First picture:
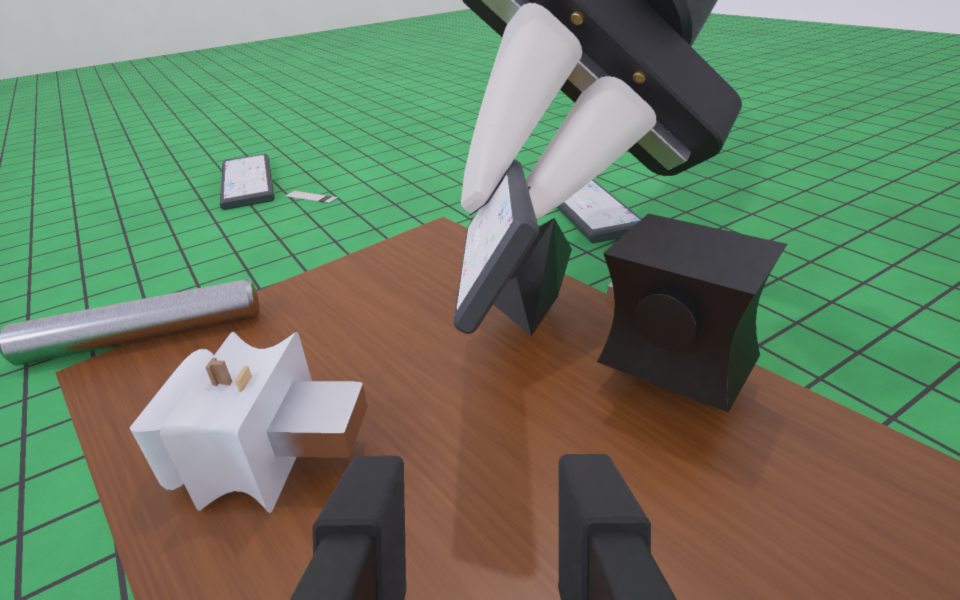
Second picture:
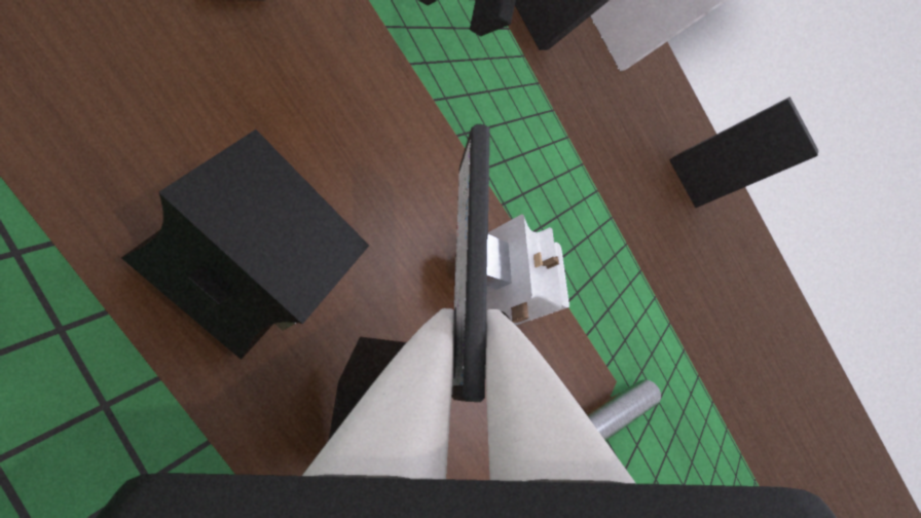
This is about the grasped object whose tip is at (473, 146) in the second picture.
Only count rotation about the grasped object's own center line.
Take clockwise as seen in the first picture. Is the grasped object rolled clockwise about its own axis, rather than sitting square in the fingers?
No
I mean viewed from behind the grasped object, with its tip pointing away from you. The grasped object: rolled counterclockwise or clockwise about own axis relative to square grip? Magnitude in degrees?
Clockwise, 9°
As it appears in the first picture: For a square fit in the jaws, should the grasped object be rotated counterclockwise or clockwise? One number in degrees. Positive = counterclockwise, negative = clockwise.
-9
